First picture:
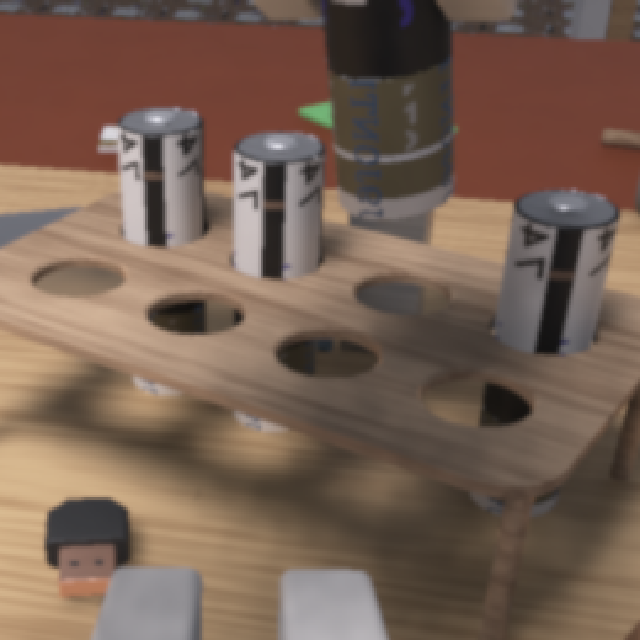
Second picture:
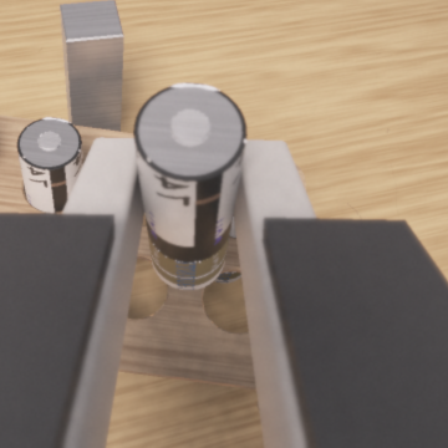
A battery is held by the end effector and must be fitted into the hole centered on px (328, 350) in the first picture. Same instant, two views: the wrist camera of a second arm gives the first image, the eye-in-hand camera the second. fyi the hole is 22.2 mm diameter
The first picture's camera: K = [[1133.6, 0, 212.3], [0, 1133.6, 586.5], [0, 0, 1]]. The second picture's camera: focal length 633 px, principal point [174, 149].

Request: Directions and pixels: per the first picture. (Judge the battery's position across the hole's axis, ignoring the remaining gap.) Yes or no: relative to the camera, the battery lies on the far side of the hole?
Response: No
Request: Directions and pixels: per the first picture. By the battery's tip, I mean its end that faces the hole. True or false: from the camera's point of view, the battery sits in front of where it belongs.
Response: True
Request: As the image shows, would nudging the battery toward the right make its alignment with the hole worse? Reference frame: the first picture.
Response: Yes
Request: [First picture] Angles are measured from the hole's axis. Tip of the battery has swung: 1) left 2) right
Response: 2
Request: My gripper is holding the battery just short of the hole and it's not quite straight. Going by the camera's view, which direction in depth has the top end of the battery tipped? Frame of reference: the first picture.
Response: Toward the camera
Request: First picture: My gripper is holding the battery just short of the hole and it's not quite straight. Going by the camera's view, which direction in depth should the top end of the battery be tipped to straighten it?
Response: Away from the camera
